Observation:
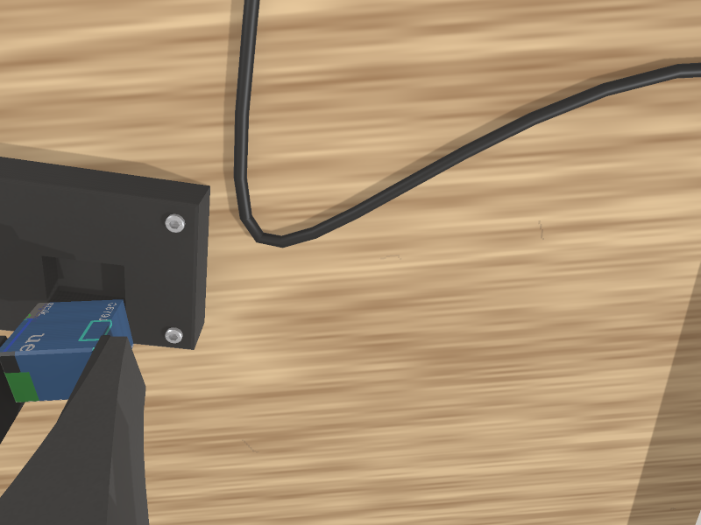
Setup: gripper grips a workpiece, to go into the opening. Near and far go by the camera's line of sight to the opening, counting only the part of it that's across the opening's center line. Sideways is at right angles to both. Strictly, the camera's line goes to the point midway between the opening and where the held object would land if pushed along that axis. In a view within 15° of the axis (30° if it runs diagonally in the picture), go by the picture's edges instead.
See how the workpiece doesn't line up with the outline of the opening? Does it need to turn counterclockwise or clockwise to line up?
clockwise
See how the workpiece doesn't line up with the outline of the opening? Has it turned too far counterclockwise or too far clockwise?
counterclockwise
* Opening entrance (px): [85, 284]
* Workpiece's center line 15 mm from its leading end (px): [64, 360]
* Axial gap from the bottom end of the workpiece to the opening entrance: 13.2 mm
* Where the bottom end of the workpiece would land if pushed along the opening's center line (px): [108, 296]
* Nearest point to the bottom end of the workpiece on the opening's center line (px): [62, 311]
